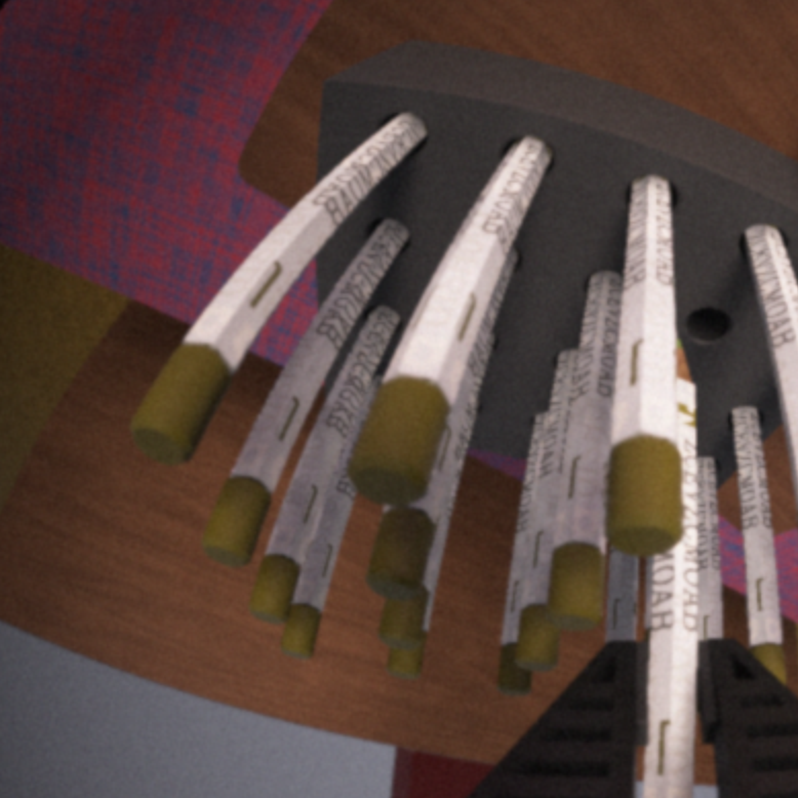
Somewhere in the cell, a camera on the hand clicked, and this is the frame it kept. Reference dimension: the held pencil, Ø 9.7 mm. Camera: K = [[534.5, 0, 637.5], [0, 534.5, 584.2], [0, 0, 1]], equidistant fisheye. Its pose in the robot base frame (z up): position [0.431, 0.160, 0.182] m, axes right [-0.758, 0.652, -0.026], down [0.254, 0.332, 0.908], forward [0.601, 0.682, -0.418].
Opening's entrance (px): [708, 326]
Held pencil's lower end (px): [677, 339]
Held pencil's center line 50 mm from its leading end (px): [676, 480]
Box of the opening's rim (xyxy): [686, 309, 729, 342]
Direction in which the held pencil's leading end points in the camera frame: [0.05, -0.90, 0.43]
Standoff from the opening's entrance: 5.7 mm
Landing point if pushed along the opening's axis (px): [677, 327]

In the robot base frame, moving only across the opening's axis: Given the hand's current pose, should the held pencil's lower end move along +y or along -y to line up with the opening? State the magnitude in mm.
+y, 5.1 mm

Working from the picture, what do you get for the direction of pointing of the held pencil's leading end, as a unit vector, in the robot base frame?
[-0.01, 0.02, -1.00]

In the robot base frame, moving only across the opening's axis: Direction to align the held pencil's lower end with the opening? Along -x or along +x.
-x

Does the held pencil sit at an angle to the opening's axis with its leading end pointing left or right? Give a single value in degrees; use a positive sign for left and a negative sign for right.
-1
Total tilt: 1°
